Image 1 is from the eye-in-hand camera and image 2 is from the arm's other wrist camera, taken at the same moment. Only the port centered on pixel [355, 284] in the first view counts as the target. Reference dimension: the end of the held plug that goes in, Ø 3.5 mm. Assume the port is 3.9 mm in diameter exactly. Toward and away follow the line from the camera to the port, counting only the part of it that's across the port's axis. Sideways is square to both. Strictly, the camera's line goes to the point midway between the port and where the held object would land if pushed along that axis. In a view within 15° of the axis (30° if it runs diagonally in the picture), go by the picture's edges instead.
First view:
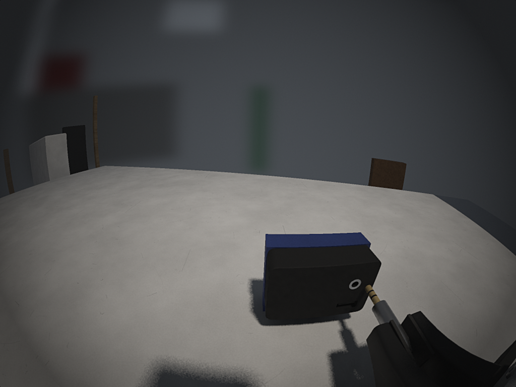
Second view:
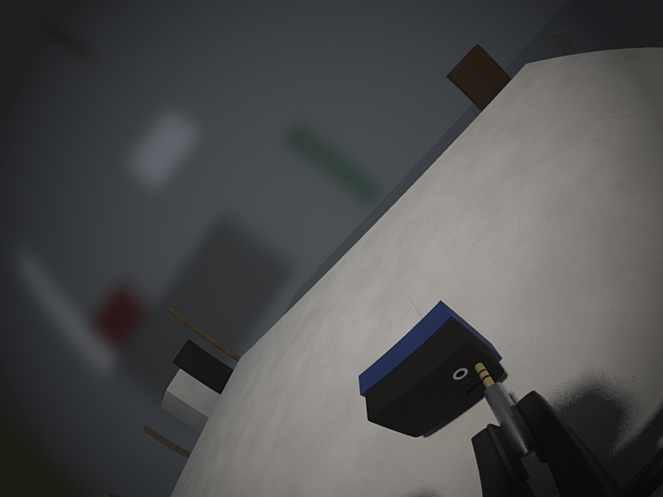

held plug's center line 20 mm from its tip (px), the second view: (499, 401)
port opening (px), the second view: (460, 373)
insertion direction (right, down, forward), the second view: [0.02, -0.30, 0.95]
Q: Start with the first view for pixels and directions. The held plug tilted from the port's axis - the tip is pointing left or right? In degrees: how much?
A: 0 deg
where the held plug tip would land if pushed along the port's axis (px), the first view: (366, 285)
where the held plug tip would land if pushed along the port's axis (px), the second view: (477, 363)
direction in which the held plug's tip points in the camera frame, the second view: [0.02, -0.30, 0.95]
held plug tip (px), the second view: (478, 365)
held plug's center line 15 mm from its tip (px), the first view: (380, 307)
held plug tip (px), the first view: (367, 286)
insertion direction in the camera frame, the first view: [0.00, -0.29, 0.96]
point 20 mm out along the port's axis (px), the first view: (371, 313)
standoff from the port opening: 1 mm
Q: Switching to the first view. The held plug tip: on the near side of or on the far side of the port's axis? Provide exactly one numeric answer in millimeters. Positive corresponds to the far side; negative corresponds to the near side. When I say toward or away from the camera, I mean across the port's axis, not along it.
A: +6
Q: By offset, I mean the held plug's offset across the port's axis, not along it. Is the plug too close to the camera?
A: No.
